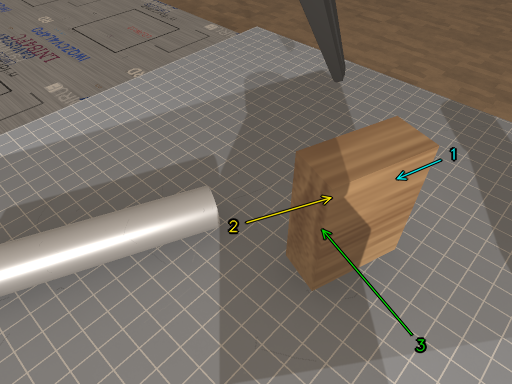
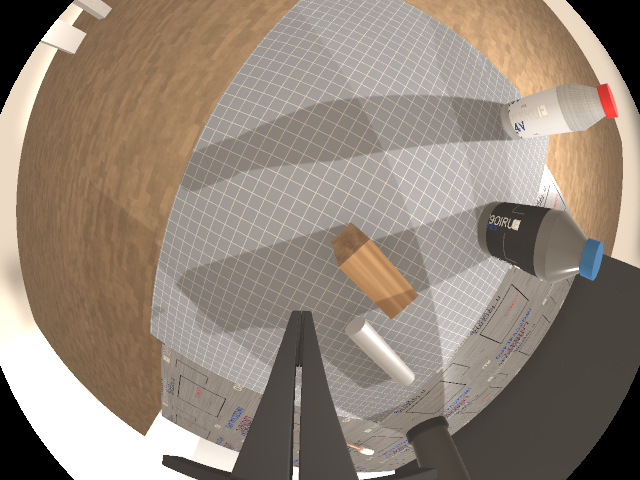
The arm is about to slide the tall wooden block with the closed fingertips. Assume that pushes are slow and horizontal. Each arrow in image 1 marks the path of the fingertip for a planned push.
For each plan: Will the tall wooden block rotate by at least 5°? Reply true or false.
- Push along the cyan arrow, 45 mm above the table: false
